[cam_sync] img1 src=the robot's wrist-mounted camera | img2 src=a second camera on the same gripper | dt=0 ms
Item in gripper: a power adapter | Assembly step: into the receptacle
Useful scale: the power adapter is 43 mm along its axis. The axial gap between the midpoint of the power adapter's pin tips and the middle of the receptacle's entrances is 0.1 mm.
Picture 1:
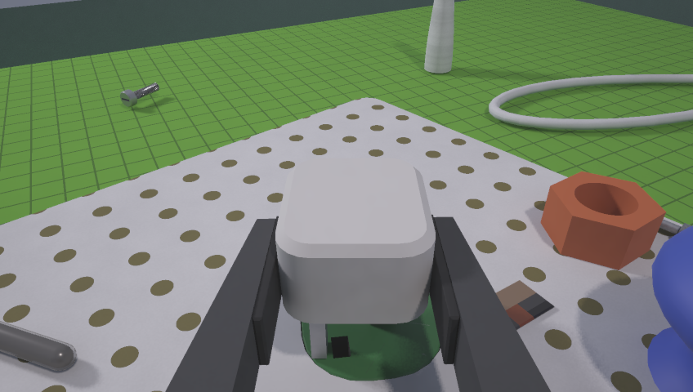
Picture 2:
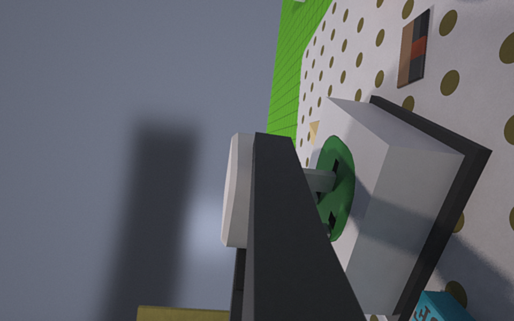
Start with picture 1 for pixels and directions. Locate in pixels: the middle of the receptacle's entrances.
(368, 313)
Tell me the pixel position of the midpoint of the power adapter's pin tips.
(355, 318)
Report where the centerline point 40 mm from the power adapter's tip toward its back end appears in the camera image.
(354, 204)
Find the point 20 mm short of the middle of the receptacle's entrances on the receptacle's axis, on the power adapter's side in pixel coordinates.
(369, 261)
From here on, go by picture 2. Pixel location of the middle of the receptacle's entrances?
(330, 186)
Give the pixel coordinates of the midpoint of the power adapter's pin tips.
(328, 196)
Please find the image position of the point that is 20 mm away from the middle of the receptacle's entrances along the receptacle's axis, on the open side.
(283, 180)
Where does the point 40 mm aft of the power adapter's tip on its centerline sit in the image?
(233, 186)
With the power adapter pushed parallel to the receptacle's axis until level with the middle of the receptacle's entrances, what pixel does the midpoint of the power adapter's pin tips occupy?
(328, 197)
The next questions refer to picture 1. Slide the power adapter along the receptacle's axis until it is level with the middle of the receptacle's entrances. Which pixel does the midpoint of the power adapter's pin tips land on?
(355, 318)
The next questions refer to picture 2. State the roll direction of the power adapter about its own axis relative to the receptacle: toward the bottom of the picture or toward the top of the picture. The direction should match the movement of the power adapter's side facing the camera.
down
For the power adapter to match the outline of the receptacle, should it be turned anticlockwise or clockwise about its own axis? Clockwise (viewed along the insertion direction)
anticlockwise
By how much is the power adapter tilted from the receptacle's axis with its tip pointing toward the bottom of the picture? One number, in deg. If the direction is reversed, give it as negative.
0.0
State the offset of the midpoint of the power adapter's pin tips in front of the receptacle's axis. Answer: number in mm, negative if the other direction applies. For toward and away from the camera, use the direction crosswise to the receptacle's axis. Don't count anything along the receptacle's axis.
-0.4
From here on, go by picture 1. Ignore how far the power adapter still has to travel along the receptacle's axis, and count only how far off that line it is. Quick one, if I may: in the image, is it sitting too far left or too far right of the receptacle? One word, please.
left
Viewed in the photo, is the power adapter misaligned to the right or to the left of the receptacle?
Left
